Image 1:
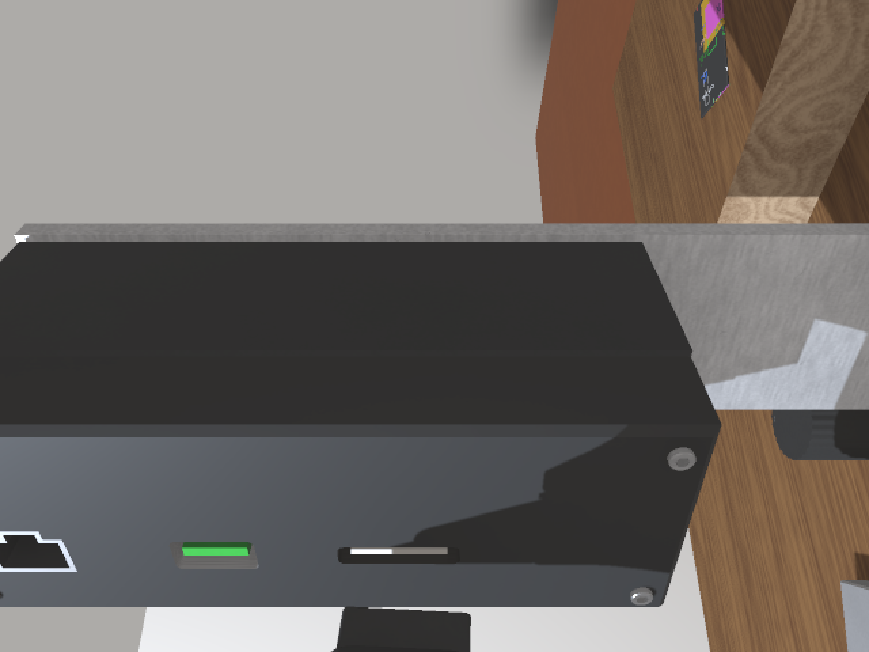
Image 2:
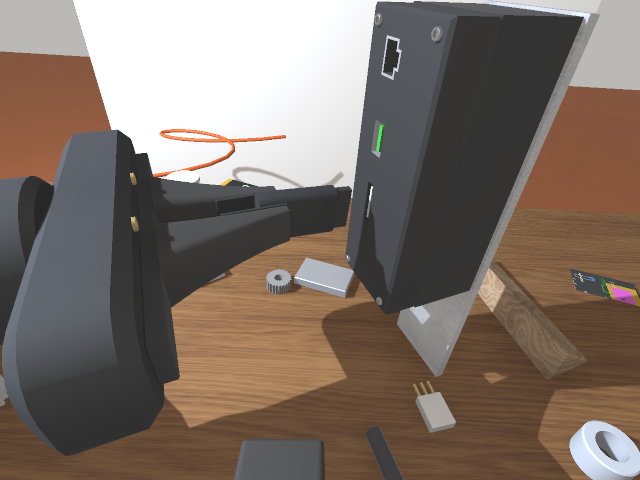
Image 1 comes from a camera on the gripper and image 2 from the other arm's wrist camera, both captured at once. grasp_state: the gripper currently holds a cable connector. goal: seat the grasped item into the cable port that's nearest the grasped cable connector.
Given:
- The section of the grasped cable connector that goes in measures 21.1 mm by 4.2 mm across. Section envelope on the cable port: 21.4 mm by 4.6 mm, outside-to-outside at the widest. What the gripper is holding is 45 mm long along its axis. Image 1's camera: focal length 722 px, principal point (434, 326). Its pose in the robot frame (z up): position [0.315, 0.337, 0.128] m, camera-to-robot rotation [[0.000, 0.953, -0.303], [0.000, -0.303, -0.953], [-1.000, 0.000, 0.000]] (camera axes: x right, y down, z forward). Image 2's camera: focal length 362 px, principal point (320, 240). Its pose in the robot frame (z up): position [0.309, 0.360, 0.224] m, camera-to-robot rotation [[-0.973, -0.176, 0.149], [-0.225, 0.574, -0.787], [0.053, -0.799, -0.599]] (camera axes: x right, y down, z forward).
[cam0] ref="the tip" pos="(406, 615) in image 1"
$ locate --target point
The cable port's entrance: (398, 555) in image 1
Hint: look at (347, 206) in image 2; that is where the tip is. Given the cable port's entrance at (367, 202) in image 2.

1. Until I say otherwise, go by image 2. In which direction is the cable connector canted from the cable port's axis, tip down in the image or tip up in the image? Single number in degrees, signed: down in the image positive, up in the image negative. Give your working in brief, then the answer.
Tip at (347, 206)
20 mm back along its center line: (308, 211)
If it were straight, that would be at (309, 213)
The difference has a component of 2.3 px up in the image
At about 2.15 px/mm, that's 2.3 / 2.15 = 1.1 mm
Its tail end leans asin(1.1 / 20) = 3° that way, so its tip points down in the image
=> 3
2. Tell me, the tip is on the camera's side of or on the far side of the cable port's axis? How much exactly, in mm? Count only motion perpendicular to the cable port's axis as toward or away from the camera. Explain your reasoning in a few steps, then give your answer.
Image 2: tip at (347, 206), cable port at (367, 202)
Image 1: tip at (406, 615), cable port at (398, 555)
Let g be the gap along the axis, d the offset away from image 2's camera, and s the offset downward in image 2
s ≈ 0.1 mm
In image 2 it looks 10.2 mm out along the axis: 0.88 g + 0.48 d = 10.2
In image 1 it looks 1.8 mm across the axis (right is positive): 0.62 d + 0.79 s = 1.8
Solving: g = 10.1 mm, d = 2.8 mm
=> far side, 2.8 mm
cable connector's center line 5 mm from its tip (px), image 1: (404, 644)
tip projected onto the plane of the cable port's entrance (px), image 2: (365, 203)
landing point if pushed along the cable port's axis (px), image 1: (408, 563)
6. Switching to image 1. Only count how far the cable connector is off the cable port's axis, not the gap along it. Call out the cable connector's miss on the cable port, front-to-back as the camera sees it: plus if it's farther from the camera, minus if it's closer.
+2.0 mm
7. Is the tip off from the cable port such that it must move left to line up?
yes
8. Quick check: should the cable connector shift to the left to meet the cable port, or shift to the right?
It should shift to the left.
